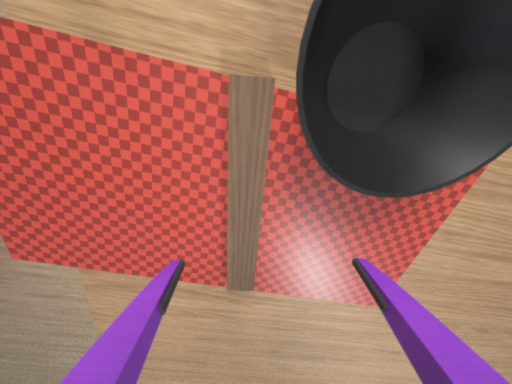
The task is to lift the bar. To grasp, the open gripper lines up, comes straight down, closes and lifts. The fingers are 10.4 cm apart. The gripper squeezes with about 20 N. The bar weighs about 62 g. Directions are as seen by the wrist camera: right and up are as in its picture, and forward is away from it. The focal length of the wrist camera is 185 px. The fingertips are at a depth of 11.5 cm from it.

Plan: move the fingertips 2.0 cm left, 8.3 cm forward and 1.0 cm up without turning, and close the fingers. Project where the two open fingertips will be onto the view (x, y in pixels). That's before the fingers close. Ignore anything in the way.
(196, 223) and (293, 222)

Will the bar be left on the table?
No.

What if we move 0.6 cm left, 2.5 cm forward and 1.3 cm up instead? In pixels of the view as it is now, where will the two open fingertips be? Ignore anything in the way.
(189, 231) and (326, 230)

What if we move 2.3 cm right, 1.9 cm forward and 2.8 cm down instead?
(226, 291) and (369, 289)

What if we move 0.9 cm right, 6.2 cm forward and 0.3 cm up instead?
(219, 234) and (327, 233)
